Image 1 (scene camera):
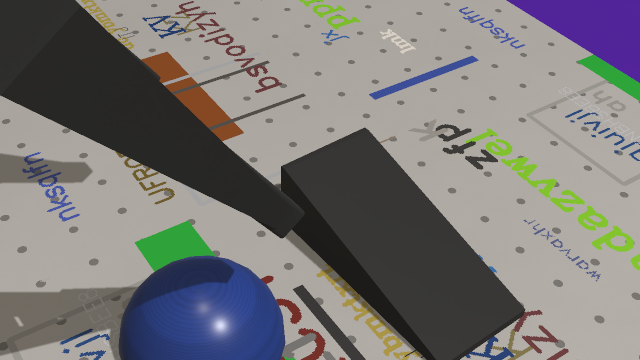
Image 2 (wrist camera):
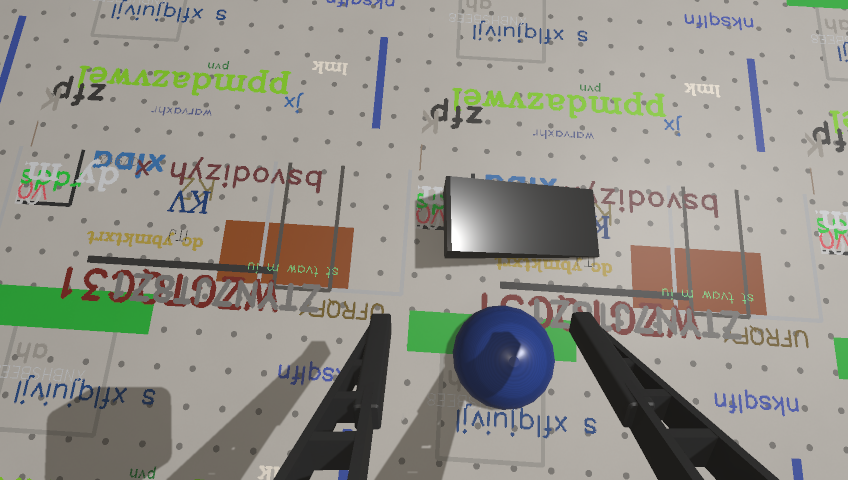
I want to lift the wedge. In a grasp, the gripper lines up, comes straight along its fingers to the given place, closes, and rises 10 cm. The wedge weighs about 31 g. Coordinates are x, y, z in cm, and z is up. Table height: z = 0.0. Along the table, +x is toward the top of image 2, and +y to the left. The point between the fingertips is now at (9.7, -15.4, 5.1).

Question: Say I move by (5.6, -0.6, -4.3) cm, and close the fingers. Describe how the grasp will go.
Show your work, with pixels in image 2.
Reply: Open fingertips: (412, 203) and (540, 202)
Their height above the table: 0.8 cm
Way in: a finger hits the wedge at (544, 212).
Answer: A finger hits the wedge on the way in.

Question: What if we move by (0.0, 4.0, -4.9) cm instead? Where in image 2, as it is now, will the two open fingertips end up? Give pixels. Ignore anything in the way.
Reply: (313, 320) and (445, 319)

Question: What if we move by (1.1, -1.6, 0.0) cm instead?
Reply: (437, 290) and (612, 289)

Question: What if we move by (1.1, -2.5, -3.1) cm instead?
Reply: (456, 296) and (599, 295)

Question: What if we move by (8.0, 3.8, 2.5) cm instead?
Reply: (270, 71) and (463, 71)
